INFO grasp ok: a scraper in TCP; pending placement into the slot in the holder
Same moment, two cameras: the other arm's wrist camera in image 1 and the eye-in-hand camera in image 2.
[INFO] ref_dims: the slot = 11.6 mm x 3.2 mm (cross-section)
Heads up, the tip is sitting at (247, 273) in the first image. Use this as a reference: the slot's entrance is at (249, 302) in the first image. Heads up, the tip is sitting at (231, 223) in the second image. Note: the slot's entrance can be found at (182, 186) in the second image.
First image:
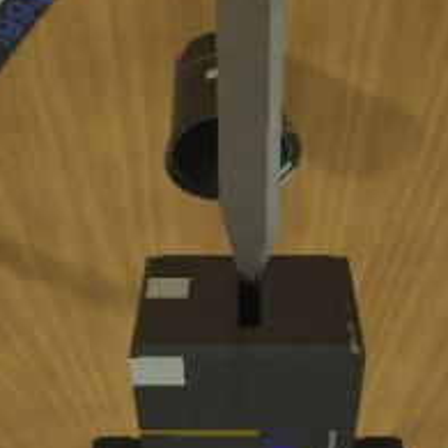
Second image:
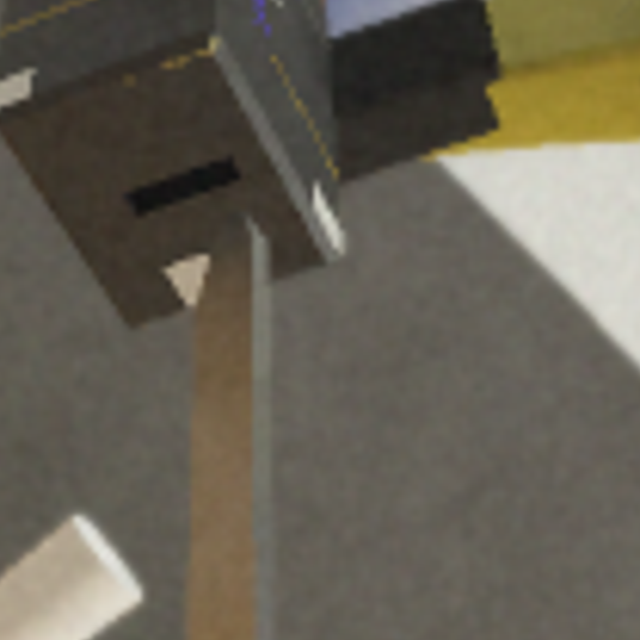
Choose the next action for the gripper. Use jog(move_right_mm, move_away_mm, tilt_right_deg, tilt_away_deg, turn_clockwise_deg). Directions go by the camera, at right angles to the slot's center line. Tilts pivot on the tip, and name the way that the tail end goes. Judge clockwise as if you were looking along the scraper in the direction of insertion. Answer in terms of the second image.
jog(-4.7, 1.9, 0, 0, 35)
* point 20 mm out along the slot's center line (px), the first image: (249, 176)
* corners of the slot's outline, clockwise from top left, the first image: (238, 279), (260, 279), (261, 327), (237, 327)
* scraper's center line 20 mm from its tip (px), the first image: (248, 131)
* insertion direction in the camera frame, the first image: [0.00, 0.72, 0.69]
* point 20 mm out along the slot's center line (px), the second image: (179, 315)
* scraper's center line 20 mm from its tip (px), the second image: (230, 361)
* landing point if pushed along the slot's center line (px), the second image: (231, 171)
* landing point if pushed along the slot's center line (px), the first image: (247, 324)
